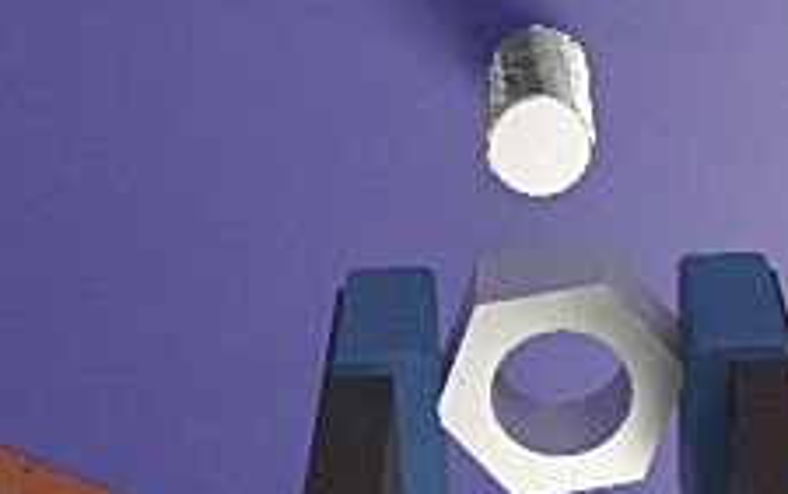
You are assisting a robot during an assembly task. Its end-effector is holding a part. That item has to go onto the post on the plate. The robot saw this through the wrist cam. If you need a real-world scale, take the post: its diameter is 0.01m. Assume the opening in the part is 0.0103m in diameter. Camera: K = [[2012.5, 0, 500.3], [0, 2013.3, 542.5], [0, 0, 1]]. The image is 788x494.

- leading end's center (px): (558, 342)
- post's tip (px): (539, 147)
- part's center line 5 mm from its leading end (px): (560, 372)
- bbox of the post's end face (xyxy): [487, 97, 591, 197]
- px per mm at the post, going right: 10.9
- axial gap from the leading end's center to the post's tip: 39.0 mm
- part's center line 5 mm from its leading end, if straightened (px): (560, 372)
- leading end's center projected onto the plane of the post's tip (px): (549, 153)
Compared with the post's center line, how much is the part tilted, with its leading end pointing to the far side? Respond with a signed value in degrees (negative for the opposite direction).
0
